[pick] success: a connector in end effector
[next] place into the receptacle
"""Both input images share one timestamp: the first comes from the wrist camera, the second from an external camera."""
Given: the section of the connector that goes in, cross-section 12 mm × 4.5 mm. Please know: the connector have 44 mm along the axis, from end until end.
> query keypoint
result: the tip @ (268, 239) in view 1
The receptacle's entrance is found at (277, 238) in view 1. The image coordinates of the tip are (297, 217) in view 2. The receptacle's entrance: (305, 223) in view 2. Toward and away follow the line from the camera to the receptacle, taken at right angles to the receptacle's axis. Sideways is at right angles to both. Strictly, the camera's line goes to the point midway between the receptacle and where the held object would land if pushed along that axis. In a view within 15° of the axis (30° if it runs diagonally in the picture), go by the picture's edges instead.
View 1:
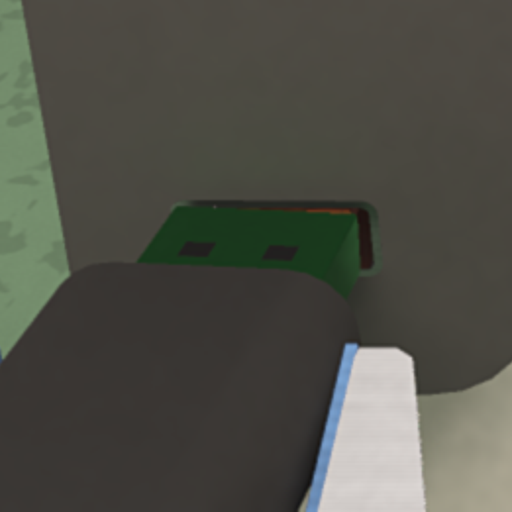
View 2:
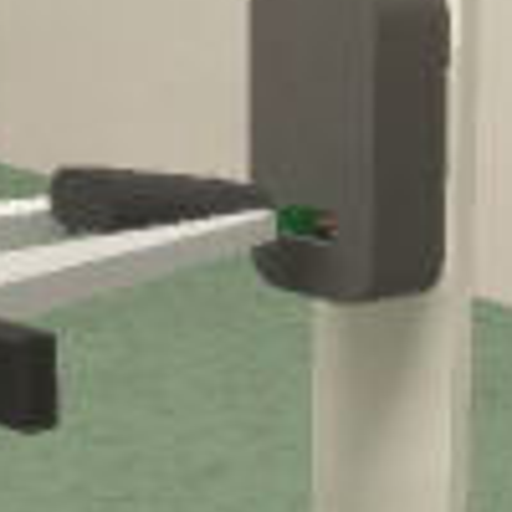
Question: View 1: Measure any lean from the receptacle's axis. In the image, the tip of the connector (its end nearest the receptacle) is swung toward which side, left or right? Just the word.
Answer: right
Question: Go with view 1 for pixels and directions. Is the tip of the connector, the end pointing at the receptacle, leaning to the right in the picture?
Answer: Yes
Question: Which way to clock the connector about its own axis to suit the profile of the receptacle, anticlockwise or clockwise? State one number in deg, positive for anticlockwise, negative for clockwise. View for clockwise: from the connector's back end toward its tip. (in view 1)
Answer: 0.0
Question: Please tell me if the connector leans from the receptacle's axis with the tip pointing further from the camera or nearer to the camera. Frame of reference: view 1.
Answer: further
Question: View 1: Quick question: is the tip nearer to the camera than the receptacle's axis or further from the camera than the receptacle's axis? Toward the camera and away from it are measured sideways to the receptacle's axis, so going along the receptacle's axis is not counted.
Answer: nearer
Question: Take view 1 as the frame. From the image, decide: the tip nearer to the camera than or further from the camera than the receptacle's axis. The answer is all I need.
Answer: nearer
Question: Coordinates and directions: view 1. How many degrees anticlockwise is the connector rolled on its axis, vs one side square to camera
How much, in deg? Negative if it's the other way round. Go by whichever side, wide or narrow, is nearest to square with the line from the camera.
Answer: 31.4
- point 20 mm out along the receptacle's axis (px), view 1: (202, 452)
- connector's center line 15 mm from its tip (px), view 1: (191, 364)
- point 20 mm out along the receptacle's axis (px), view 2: (216, 234)
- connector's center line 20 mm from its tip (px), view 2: (203, 209)
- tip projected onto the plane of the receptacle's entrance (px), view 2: (304, 216)
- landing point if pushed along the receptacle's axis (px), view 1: (273, 223)
